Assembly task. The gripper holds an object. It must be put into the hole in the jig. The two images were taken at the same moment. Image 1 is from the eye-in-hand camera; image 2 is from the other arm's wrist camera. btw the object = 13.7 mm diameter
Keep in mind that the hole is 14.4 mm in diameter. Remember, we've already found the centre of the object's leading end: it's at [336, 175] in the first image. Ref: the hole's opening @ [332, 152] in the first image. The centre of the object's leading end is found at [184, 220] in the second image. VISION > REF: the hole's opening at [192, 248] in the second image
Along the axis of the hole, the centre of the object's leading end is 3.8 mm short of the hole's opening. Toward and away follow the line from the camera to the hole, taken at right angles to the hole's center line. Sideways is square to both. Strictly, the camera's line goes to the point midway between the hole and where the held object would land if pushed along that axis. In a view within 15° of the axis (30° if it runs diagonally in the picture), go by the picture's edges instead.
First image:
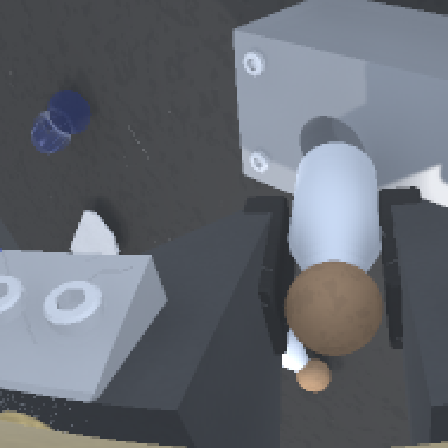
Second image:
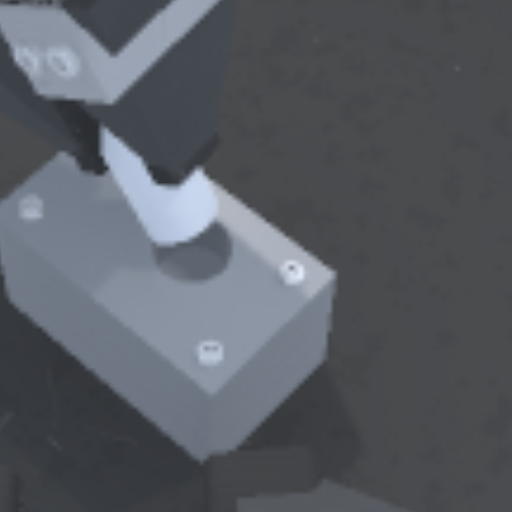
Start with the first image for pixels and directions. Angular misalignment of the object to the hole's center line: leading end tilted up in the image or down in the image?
up
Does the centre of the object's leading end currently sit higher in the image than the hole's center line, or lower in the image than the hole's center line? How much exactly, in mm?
3.7 mm lower
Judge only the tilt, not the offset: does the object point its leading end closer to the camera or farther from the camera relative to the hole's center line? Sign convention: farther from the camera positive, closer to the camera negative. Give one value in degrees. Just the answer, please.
23
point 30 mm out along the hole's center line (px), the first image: [220, 240]
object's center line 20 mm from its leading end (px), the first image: [335, 246]
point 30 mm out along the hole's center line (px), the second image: [190, 149]
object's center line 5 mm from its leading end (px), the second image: [172, 198]
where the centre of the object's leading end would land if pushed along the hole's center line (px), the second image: [185, 231]
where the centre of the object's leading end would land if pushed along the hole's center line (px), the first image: [347, 165]
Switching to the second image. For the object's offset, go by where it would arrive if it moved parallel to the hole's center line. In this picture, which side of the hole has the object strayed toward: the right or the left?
It has strayed toward the left.
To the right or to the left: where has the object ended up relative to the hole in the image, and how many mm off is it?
To the left, 1.2 mm
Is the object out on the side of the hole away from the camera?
Yes
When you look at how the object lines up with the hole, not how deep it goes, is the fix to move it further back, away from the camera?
No
